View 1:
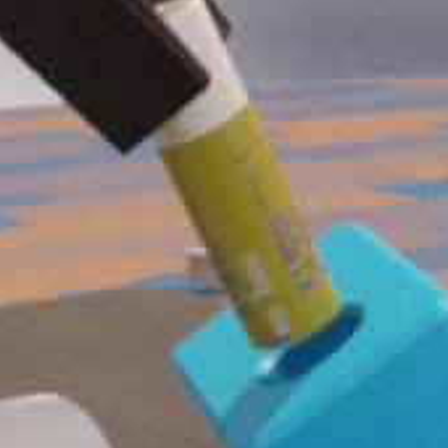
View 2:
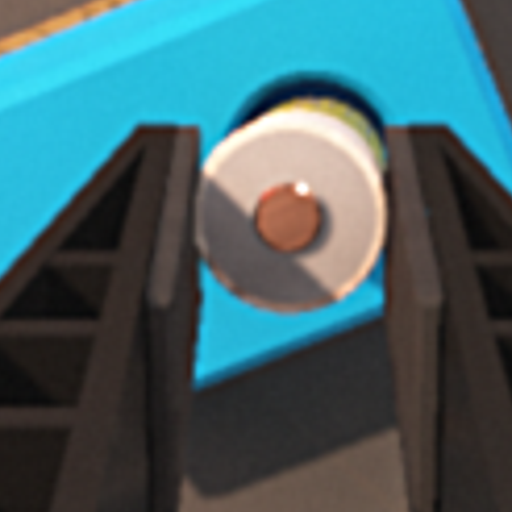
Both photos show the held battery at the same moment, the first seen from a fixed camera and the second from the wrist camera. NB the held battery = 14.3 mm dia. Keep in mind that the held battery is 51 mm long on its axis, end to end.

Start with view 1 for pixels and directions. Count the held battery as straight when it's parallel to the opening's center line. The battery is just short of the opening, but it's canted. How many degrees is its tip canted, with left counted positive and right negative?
+10°
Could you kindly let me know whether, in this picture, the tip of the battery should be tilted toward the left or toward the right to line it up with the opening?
The tip should be tilted toward the right.
